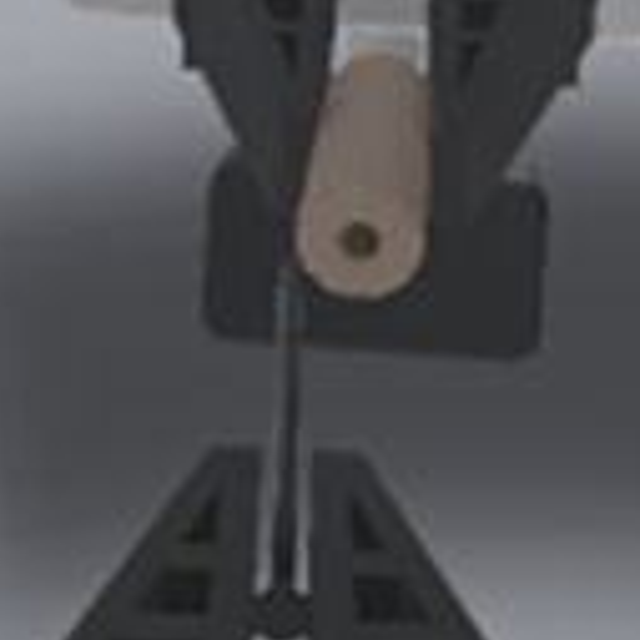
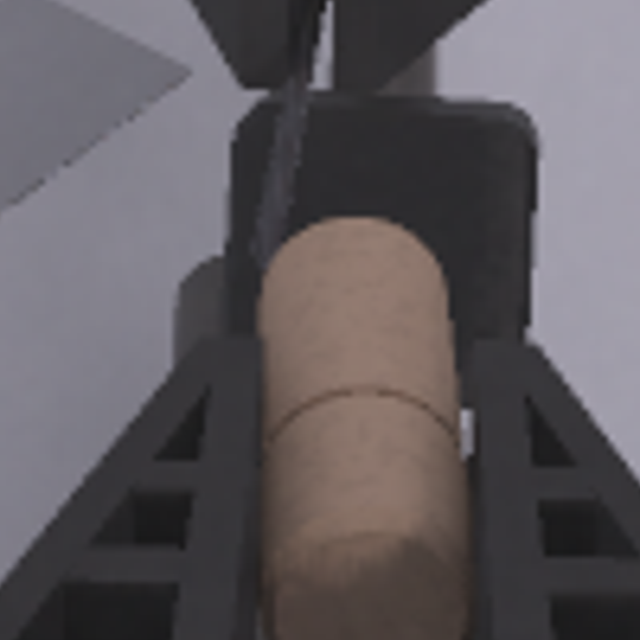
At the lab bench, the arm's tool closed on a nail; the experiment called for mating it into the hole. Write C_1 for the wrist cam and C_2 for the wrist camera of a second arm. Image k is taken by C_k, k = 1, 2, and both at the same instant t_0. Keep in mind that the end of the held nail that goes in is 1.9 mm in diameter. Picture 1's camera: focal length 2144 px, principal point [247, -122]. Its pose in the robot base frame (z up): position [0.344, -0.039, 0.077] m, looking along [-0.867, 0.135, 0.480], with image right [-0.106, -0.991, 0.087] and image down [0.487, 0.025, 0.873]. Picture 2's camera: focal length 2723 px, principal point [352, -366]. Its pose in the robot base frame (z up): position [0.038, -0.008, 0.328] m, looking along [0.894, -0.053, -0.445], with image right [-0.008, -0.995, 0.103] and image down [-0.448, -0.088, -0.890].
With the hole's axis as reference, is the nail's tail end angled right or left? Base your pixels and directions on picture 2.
right
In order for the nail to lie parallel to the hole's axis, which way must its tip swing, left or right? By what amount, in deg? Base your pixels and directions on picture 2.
5° right
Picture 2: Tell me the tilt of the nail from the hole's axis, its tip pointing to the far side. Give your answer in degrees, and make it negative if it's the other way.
-3
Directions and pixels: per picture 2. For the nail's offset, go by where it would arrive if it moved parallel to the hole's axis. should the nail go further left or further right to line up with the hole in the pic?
further right
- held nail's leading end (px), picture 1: [292, 258]
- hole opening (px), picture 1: [359, 242]
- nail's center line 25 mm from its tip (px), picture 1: [288, 389]
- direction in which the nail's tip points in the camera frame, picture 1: [0.03, -0.27, 0.96]
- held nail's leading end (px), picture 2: [262, 266]
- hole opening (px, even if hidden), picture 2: [353, 297]
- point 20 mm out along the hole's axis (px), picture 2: [346, 157]
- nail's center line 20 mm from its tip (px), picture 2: [286, 146]
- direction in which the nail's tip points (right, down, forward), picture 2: [-0.06, 0.22, -0.97]
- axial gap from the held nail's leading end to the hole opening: 6 mm
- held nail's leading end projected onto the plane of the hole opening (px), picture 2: [262, 308]
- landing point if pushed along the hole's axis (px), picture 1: [298, 230]
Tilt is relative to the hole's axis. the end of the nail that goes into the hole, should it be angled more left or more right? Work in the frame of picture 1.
right
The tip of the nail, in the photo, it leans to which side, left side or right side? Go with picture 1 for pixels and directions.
left
